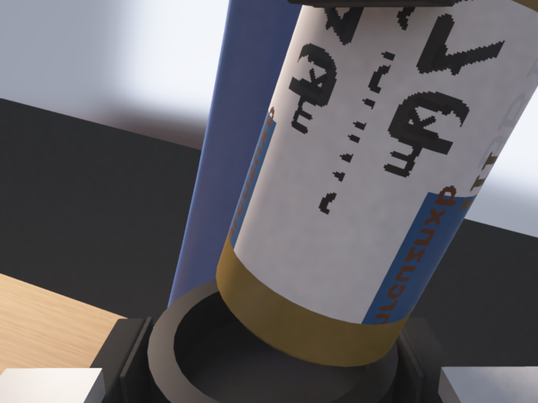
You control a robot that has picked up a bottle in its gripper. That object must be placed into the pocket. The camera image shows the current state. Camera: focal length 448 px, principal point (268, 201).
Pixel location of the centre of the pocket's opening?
(272, 334)
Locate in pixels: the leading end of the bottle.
(303, 301)
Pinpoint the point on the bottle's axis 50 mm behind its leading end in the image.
(405, 65)
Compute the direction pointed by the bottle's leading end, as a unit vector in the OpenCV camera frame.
[-0.31, 0.87, 0.38]
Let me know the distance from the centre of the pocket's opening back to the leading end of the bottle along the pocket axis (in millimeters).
10.7 mm
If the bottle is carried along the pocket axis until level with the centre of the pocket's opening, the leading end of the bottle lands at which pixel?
(301, 343)
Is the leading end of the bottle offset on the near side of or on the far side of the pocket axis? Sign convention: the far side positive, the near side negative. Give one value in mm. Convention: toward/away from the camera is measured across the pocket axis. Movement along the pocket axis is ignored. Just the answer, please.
-2.6
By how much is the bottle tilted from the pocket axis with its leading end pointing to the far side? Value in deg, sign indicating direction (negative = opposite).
1
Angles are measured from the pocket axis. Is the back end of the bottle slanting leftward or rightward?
It slants rightward.
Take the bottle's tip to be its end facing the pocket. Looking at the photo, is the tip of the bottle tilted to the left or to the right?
To the left.
